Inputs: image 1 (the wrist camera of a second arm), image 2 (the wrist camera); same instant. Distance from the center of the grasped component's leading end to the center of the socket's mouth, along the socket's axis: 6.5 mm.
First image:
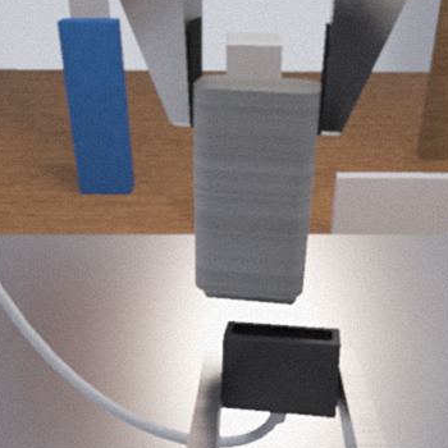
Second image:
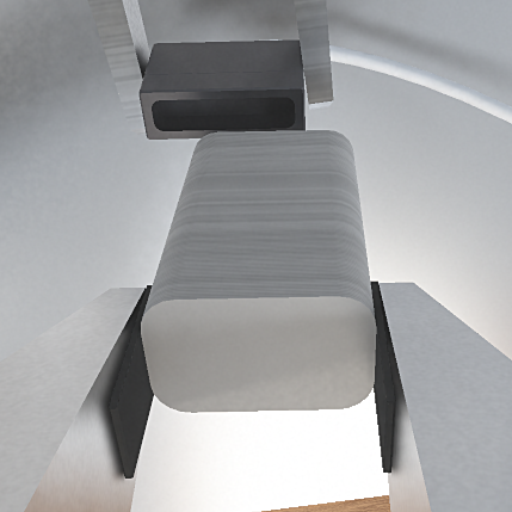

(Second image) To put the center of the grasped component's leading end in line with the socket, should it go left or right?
Left
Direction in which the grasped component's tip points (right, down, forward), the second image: [-0.01, -0.57, 0.82]
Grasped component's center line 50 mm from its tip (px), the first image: [256, 139]
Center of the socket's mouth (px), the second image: [224, 114]
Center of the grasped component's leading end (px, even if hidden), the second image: [275, 165]
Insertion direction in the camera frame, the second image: [-0.04, -0.67, 0.74]
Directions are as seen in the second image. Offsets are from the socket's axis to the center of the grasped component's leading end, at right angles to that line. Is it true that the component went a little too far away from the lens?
Yes
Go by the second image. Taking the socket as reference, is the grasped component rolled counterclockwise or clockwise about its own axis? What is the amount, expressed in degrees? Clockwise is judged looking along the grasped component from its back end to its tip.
0°
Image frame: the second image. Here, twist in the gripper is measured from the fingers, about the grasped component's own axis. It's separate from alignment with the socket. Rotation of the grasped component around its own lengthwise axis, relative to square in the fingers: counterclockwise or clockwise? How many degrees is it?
0°
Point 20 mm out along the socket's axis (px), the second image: [218, 165]
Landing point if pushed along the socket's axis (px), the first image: [249, 316]
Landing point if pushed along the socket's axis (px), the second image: [276, 149]
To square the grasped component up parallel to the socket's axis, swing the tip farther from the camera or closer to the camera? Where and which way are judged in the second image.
Closer
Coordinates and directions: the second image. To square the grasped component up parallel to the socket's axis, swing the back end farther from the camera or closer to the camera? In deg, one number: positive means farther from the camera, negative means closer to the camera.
7
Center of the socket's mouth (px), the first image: [282, 331]
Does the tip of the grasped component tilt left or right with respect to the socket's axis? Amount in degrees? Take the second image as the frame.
Right, 2°
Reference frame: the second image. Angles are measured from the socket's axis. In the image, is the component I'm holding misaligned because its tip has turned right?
Yes
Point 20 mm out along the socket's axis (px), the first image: [284, 268]
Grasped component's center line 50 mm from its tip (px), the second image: [265, 297]
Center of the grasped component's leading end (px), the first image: [250, 297]
